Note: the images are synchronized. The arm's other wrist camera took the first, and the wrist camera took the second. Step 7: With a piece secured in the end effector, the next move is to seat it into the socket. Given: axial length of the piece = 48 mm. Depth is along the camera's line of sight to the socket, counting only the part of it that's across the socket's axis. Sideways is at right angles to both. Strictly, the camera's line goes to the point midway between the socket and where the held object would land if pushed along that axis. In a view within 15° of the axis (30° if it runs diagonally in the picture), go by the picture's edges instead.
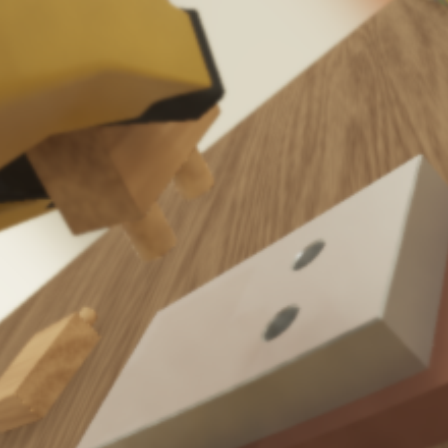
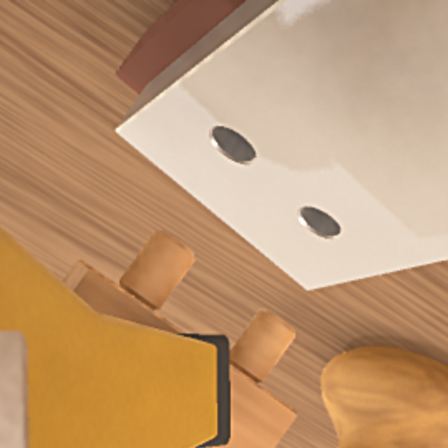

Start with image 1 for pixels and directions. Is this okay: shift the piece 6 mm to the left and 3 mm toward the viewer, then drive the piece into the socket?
Not yet. That move goes the wrong way. Tilt the piece's back end 14° to the left and 11° away from the viewer, pivoting on its tip. Shift the piece 6 mm to the right and 3 mm toward the viewer. Then slide it straight in.
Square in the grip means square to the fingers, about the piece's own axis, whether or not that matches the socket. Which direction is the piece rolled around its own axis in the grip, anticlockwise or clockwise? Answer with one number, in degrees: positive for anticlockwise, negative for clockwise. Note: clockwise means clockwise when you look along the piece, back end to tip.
15
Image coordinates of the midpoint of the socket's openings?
[294, 286]
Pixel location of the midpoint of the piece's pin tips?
[180, 219]
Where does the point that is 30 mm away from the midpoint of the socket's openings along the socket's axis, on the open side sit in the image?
[164, 146]
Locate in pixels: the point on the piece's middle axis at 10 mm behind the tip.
[151, 165]
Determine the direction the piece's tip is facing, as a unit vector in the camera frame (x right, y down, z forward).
[0.37, 0.86, 0.35]
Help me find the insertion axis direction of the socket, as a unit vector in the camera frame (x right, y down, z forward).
[0.63, 0.74, 0.23]
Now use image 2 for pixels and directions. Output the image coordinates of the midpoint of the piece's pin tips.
[230, 282]
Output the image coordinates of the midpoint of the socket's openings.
[277, 185]
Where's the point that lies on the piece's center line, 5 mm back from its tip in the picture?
[209, 312]
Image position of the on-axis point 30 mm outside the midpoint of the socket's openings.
[177, 353]
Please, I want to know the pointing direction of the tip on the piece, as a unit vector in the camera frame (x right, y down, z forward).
[0.58, -0.82, 0.05]
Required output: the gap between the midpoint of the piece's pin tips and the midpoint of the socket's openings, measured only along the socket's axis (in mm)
20 mm
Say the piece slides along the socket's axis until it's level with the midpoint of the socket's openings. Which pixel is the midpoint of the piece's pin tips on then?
[296, 171]
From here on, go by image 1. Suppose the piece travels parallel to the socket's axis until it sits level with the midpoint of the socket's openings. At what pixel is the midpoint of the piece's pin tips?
[263, 306]
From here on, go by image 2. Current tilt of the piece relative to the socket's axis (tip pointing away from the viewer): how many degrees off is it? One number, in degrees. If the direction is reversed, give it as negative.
-17
